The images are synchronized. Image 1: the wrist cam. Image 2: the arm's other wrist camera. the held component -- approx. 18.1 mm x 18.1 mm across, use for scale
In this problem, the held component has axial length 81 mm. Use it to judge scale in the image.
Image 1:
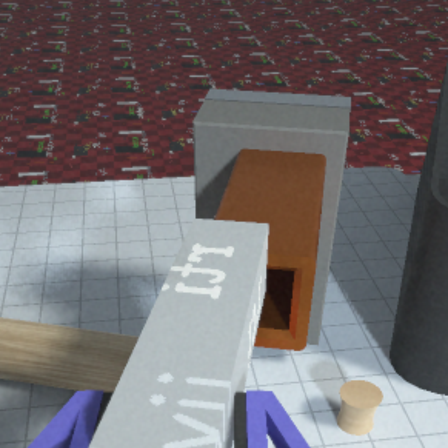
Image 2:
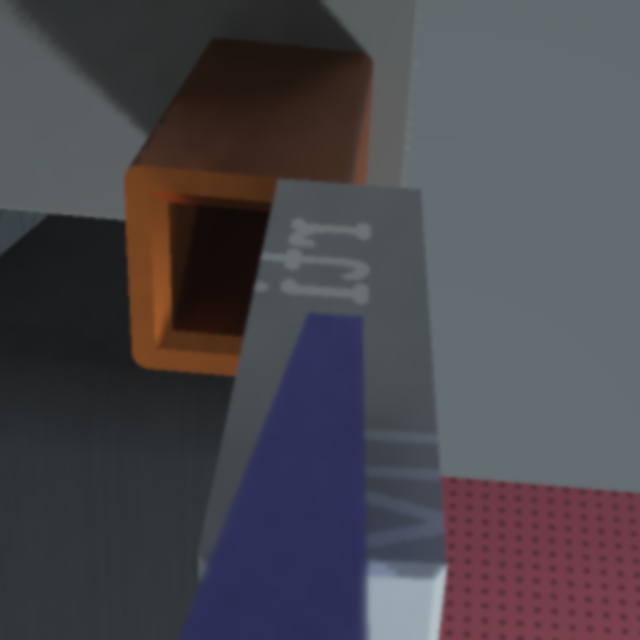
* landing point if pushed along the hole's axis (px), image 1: (232, 251)
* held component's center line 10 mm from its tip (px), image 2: (344, 279)
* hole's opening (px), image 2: (237, 280)
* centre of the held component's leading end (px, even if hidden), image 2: (346, 248)
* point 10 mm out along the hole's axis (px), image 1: (251, 324)
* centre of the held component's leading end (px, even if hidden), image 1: (231, 254)
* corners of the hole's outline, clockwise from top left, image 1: (221, 268), (294, 274), (288, 334), (221, 328)

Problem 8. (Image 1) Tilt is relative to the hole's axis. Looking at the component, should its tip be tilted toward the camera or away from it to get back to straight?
toward
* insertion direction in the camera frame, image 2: [0.00, -0.57, 0.82]
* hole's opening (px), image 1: (256, 302)
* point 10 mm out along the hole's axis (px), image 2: (226, 312)
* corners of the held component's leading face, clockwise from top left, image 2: (285, 183), (413, 192), (404, 309), (283, 301)
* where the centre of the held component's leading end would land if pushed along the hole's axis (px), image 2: (347, 244)

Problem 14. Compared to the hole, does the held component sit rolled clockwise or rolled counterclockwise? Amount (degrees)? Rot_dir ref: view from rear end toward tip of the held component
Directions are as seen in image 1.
1 degree counterclockwise

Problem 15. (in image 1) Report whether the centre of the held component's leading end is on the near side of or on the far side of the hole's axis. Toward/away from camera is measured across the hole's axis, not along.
near side

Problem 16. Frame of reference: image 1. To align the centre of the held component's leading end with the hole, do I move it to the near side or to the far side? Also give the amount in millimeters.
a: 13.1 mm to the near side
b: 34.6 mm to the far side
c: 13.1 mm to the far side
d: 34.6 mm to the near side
c
